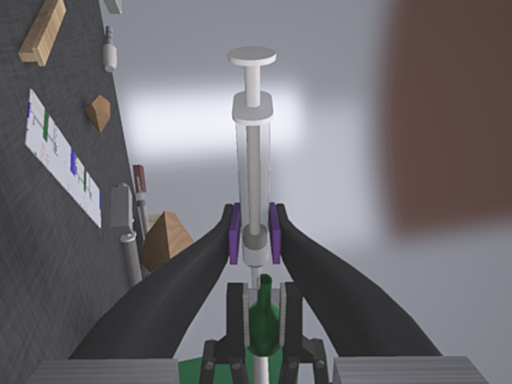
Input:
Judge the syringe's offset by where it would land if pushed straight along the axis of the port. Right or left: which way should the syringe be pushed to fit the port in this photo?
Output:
It should be pushed to the right.

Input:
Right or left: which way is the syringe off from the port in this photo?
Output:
It's off to the left.

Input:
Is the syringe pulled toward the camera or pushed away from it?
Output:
pulled

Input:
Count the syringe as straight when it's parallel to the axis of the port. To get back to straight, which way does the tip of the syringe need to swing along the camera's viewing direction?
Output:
Away from the camera
